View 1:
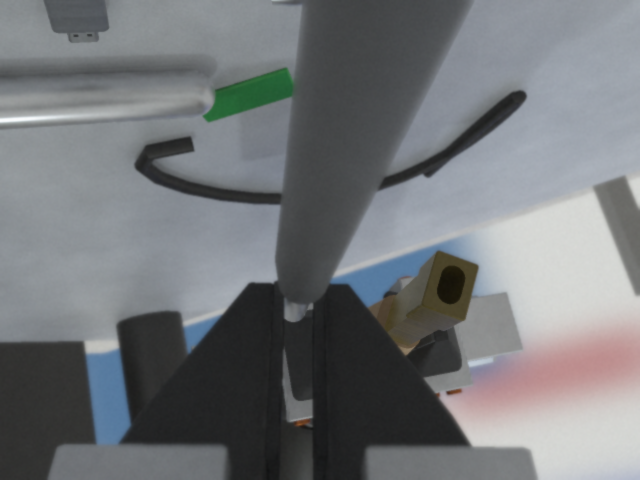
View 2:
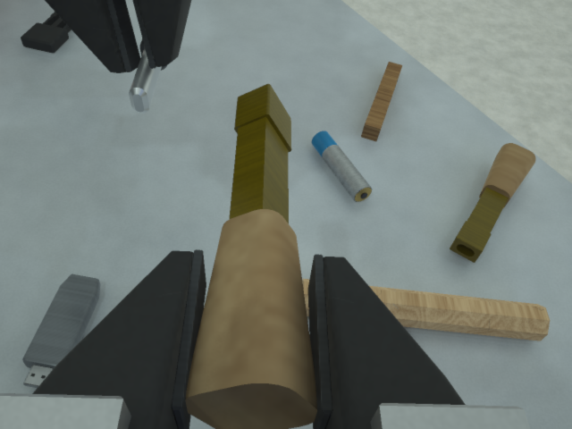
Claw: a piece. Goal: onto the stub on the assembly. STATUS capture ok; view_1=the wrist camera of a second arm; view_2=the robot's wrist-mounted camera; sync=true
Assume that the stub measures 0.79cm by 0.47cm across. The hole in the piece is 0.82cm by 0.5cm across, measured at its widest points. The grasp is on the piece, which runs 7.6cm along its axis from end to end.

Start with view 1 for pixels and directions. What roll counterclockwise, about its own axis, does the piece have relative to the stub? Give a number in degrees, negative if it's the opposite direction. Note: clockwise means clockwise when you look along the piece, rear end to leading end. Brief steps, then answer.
Across its leading end, its midline runs from (429, 276) to (473, 292)
Matched to the stub, that would run from (429, 287) to (473, 281)
So it's rolled about 29° counterclockwise
Answer: 29
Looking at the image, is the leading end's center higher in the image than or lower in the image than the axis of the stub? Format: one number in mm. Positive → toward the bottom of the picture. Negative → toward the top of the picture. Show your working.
Leading end at (451, 284), stub at (291, 302)
Gap along the axis ≈ 1.4 mm
Pushed straight on, it lands at (453, 282)
Its miss has a component of 23.3 px toward the top of the picture
Scale that way ≈ 5.05 px/mm
Offset = 23.3 / 5.05 = 4.6 mm
Answer: -4.6
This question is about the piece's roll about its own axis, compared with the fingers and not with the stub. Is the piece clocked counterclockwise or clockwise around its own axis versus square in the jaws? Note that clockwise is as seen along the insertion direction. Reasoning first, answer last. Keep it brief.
Across its leading end, its midline runs from (429, 276) to (473, 292)
Square in the fingers, that would run from (429, 288) to (472, 280)
So it's rolled about 30° counterclockwise
Answer: counterclockwise
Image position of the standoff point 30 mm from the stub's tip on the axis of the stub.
(284, 328)
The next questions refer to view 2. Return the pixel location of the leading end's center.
(264, 108)
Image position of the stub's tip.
(138, 103)
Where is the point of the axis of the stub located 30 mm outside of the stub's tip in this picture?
(111, 186)
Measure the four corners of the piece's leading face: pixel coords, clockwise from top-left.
(236, 96), (269, 82), (292, 119), (260, 132)
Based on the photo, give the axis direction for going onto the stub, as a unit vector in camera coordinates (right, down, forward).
[0.00, -0.75, 0.67]
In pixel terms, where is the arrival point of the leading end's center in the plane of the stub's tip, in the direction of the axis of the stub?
(264, 105)
